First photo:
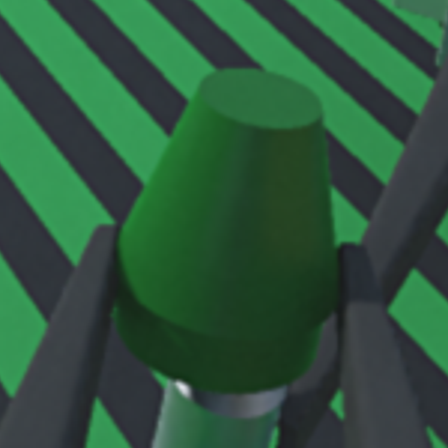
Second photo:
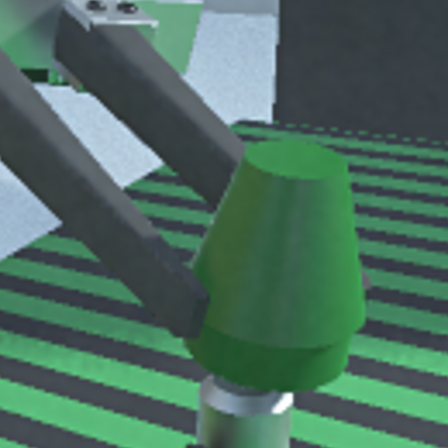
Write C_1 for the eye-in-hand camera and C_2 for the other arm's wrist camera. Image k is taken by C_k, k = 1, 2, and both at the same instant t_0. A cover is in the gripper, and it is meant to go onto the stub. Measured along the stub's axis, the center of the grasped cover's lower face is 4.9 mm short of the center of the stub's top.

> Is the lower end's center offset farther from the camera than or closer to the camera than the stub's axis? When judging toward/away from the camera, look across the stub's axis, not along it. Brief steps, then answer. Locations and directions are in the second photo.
The second photo: lower end at (263, 346), stub at (245, 380)
The first photo: lower end at (215, 327), stub at (232, 360)
Let g be the gap along the axis, d the offset away from the second photo's camera, and s the offset to the right in the second photo
s ≈ 2.3 mm
In the second photo it looks 5.2 mm out along the axis: 0.88 g + 0.48 d = 5.2
In the first photo it looks 3.0 mm out along the axis: 0.72 g - 0.63 d + 0.3 s = 3.0
Solving: g = 4.9 mm, d = 1.9 mm
Answer: Farther
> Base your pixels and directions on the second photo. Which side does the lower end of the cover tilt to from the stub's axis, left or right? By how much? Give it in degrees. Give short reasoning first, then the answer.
Lower end at (263, 346)
30 mm back along its center line: (295, 159)
If it were straight, that would be at (275, 151)
The difference has a component of 20.0 px right
At about 7.59 px/mm, that's 20.0 / 7.59 = 2.6 mm
Its tail end leans asin(2.6 / 30) = 5° that way, so its lower end points left
Answer: 5° left
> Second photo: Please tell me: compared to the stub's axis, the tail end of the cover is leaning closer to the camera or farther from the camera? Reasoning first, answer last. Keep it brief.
If it were straight, the cover would be seen about 63° from end-on
It's seen about 58° from end-on
Its tail end leans 63 - 58 = 5° closer to the camera, so its lower end points farther from the camera
Answer: Closer
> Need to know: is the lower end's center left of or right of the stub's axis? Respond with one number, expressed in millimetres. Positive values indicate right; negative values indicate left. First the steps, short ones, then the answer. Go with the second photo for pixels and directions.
Lower end at (263, 346), stub at (245, 380)
Gap along the axis ≈ 4.9 mm
Pushed straight on, it lands at (261, 375)
Its miss has a component of 15.6 px right
Scale that way ≈ 6.9 px/mm
Offset = 15.6 / 6.9 = 2.3 mm
Answer: 2.3
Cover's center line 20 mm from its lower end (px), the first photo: (244, 178)
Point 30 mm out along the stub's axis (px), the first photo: (284, 158)
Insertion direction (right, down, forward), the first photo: [-0.15, 0.86, 0.49]
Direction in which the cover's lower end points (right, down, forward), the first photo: [-0.14, 0.91, 0.38]
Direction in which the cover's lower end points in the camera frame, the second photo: [-0.02, 0.89, 0.46]
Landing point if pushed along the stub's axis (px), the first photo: (207, 358)
